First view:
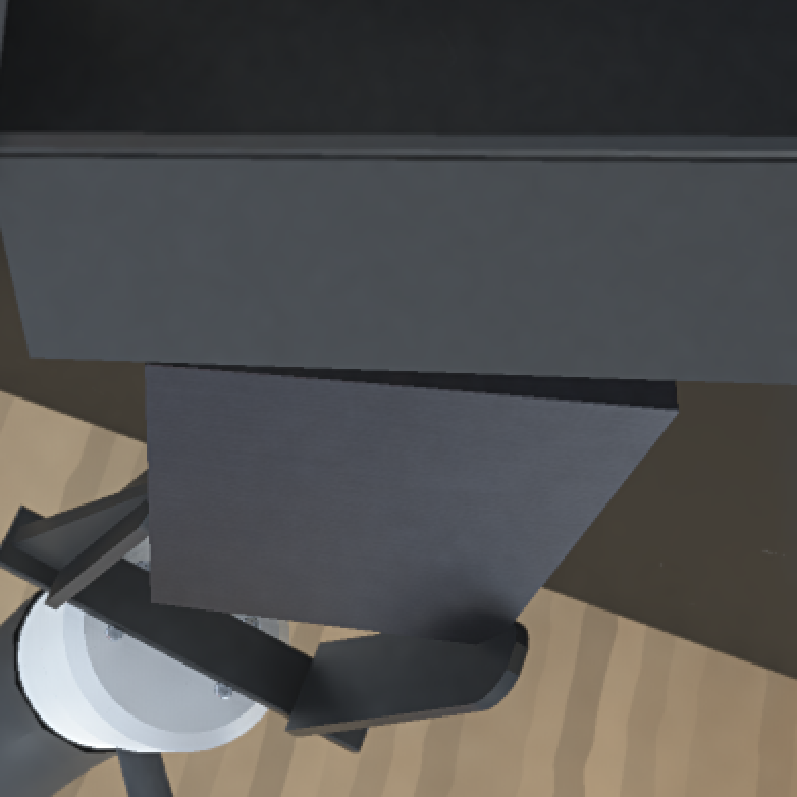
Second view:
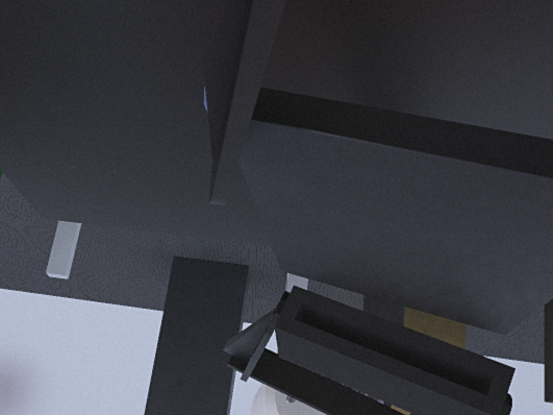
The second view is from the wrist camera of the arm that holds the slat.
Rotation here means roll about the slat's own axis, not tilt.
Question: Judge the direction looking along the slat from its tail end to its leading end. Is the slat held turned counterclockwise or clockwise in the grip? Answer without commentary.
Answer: Clockwise
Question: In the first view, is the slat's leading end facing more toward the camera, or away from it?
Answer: Toward
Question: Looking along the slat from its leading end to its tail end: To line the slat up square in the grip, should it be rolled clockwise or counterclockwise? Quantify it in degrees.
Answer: 15 degrees clockwise
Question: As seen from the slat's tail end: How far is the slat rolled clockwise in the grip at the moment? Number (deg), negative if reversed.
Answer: 15
